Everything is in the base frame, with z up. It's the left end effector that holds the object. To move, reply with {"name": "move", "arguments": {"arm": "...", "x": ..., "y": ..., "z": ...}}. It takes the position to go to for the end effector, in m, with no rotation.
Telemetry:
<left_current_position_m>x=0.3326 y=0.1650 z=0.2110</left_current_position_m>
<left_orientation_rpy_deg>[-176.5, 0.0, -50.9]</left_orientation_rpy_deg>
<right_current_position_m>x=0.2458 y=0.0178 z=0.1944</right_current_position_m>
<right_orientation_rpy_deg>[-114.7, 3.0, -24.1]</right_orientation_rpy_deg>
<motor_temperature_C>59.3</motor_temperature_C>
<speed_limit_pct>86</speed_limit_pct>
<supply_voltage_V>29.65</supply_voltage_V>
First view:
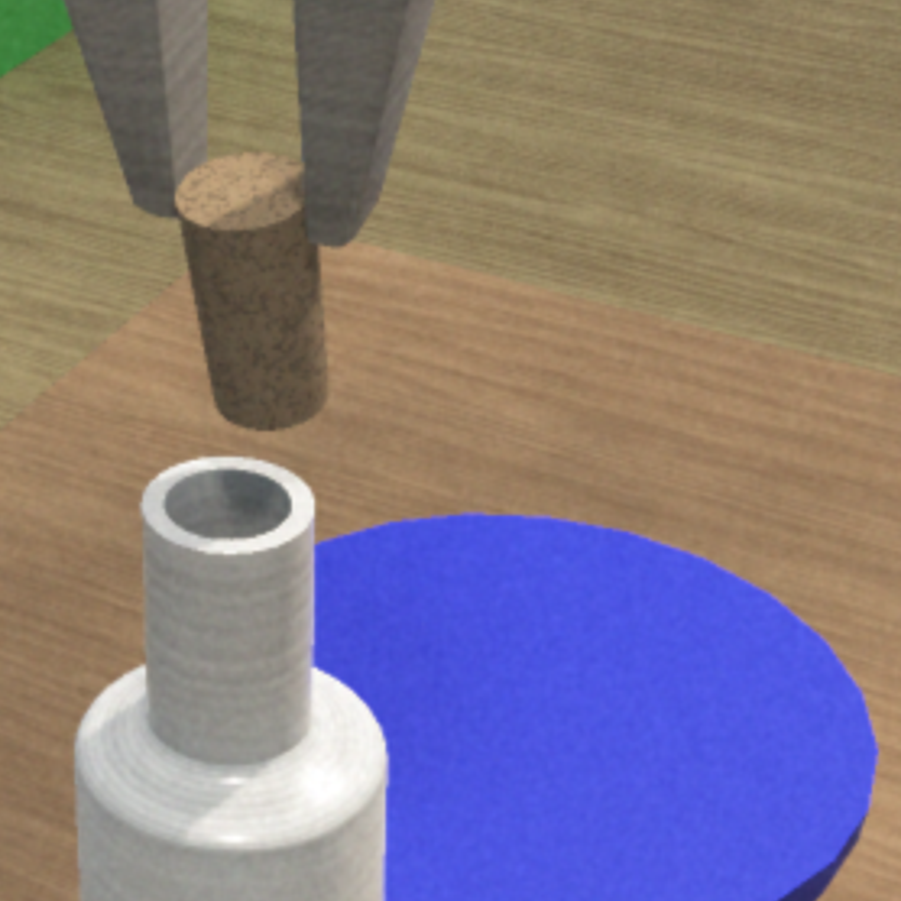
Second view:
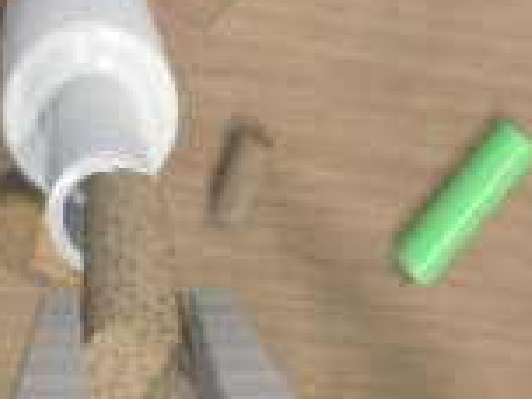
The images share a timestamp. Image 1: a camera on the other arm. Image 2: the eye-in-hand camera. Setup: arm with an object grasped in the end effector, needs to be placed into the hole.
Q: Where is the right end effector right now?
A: x=0.2458 y=0.0178 z=0.1944
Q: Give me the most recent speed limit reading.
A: 86%
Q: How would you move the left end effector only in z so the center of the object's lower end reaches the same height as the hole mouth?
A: {"name": "move", "arguments": {"arm": "left", "x": 0.3326, "y": 0.1650, "z": 0.2007}}
